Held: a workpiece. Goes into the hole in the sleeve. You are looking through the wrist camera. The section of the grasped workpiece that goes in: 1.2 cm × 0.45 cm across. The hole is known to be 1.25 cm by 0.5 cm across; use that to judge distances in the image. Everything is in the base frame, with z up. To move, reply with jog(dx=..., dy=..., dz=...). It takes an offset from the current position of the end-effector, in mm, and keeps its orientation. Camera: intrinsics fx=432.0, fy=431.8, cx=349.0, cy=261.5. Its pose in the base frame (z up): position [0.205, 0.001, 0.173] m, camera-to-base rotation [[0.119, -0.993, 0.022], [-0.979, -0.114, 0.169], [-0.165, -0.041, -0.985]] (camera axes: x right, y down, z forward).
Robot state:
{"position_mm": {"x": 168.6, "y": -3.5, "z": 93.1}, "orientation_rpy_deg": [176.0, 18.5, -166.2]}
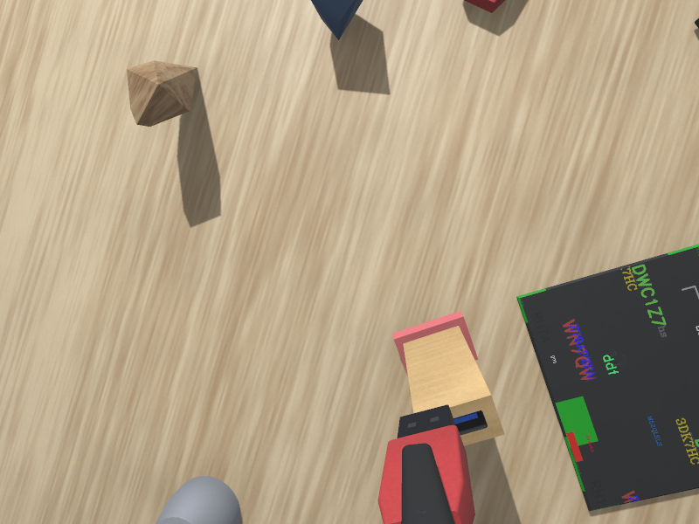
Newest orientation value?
[176.0, 18.5, -166.2]

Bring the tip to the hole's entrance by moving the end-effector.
jog(dx=-1.1, dy=-7.9, dz=-2.5)

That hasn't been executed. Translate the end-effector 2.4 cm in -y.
jog(dx=0.0, dy=-24.0, dz=0.0)
